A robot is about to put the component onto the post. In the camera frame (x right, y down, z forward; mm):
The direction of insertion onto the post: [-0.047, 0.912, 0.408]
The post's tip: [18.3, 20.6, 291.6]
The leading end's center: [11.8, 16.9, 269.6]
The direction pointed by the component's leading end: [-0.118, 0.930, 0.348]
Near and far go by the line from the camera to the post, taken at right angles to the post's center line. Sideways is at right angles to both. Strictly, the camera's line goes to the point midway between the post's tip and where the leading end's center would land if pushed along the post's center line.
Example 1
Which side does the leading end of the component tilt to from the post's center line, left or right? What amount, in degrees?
Left, 4 degrees
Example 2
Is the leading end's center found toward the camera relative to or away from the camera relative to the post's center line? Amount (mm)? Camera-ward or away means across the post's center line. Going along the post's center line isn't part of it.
Toward, 19 mm
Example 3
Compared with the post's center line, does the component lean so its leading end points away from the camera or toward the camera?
Toward
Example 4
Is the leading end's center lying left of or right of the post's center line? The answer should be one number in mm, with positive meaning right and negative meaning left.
-6
